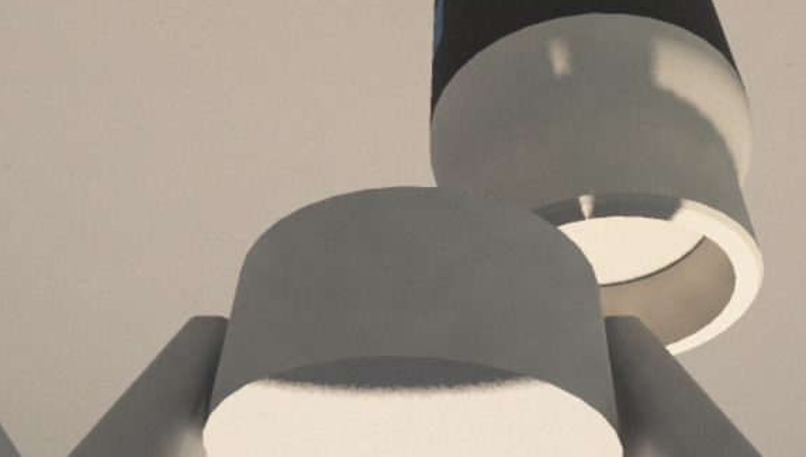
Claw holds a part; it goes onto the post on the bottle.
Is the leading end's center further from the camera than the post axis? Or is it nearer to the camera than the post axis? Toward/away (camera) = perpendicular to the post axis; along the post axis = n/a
Nearer
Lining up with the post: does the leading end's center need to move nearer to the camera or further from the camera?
Further
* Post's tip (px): [608, 294]
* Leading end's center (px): [418, 302]
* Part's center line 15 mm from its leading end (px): [414, 401]
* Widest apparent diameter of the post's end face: 292 px
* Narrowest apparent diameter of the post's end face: 163 px
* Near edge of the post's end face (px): [615, 202]
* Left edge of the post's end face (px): [466, 298]
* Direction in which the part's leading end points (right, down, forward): [0.04, -0.70, 0.72]
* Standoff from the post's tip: 0.0091 m
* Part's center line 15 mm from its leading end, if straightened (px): [414, 401]
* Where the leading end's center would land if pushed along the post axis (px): [420, 250]
